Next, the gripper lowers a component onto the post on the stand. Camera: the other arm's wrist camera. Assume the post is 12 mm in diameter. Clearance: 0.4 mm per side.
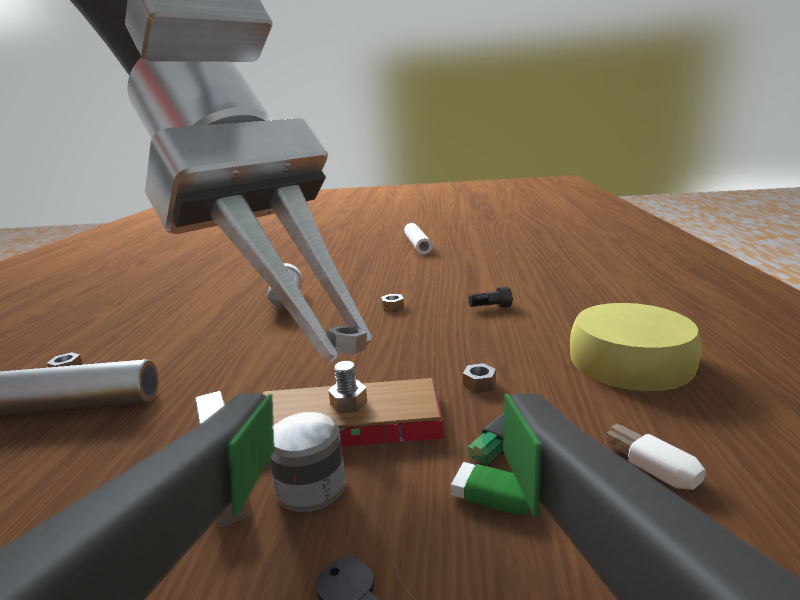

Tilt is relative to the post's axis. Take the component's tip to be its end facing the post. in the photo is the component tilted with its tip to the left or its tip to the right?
left
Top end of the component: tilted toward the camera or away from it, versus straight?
Away
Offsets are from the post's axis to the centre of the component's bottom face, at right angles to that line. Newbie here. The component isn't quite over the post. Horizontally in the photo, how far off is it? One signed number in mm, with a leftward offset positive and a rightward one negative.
-2.0 mm
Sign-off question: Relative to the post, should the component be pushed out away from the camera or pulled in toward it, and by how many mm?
Out away from the camera, 2.5 mm
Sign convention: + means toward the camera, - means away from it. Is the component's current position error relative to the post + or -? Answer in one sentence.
The error is +.
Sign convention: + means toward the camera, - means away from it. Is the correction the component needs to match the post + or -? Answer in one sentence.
The correction is -.
